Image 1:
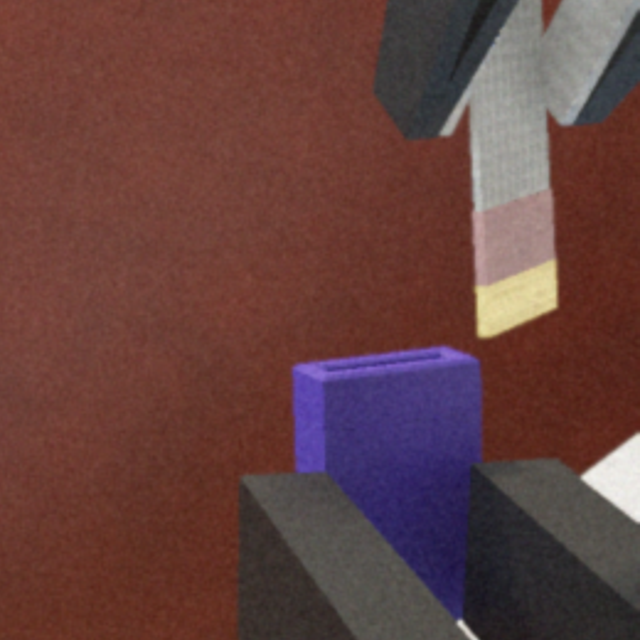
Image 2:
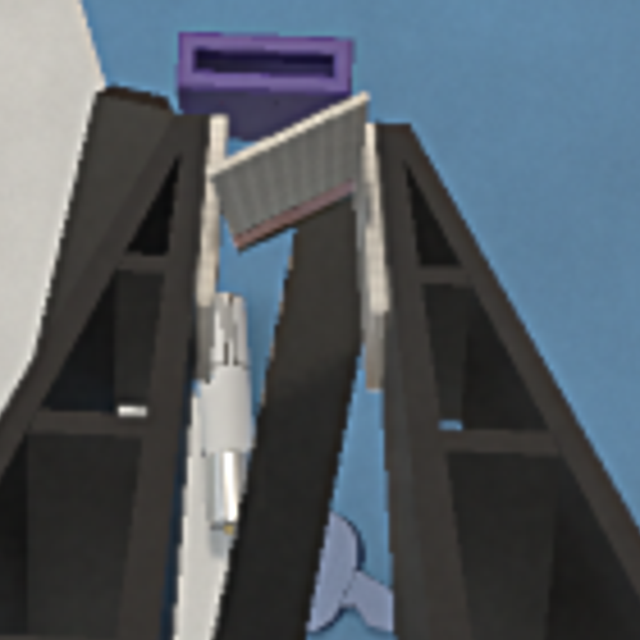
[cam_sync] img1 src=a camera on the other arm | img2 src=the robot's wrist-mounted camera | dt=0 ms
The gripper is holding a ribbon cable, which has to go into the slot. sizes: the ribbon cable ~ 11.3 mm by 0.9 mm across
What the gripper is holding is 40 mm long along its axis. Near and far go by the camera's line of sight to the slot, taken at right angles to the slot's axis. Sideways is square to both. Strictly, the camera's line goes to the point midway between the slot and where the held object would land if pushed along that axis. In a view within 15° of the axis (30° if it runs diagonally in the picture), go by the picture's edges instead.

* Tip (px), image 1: x=519, y=320
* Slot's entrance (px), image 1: x=385, y=361
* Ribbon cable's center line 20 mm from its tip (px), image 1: x=507, y=75
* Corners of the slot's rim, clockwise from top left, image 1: x=319, y=366, x=440, y=351, x=452, y=355, x=330, y=370
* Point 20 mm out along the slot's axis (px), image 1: x=380, y=143
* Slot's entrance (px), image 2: x=265, y=62
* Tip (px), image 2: x=297, y=219
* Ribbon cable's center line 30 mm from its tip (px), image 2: x=290, y=158
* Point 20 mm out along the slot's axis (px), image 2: x=267, y=8
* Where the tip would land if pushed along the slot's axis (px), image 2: x=296, y=229
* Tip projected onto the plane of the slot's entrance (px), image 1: x=519, y=394
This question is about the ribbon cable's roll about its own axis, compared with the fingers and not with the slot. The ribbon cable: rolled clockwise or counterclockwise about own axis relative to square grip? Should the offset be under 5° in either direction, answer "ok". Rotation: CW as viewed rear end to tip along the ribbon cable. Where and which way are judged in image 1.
Counterclockwise
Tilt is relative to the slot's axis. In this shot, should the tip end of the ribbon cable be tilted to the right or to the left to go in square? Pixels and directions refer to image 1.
It should be tilted to the left.
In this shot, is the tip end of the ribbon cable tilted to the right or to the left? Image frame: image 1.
It's tilted to the right.
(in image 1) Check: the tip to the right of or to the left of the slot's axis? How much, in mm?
Right, 10.6 mm
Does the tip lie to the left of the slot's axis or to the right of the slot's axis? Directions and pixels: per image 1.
Right
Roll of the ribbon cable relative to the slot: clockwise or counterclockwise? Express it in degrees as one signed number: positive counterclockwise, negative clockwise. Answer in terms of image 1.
27
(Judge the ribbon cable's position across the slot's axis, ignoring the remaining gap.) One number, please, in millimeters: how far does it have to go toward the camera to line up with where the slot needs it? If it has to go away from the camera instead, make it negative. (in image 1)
-10.1 mm
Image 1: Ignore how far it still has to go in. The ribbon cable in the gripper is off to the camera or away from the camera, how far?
To the camera, 10.1 mm.
